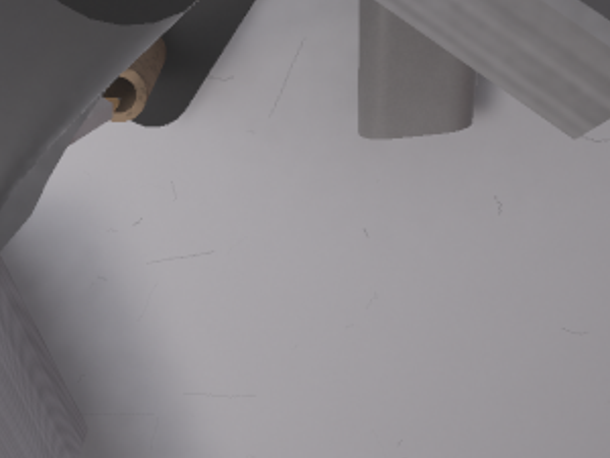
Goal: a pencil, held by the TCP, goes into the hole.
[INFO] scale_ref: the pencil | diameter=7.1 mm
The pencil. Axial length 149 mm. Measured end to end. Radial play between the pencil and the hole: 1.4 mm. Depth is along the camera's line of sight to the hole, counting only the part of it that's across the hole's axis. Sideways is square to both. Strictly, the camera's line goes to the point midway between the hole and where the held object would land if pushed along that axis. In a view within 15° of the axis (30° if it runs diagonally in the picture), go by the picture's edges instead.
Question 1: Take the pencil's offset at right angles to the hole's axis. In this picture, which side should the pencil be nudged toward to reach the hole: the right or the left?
It should be nudged toward the left.

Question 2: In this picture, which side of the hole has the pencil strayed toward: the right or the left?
It has strayed toward the right.

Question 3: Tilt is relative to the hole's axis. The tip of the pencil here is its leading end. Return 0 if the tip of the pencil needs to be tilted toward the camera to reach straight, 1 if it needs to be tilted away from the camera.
0

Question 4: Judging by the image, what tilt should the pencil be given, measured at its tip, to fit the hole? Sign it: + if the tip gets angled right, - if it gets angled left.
-11°
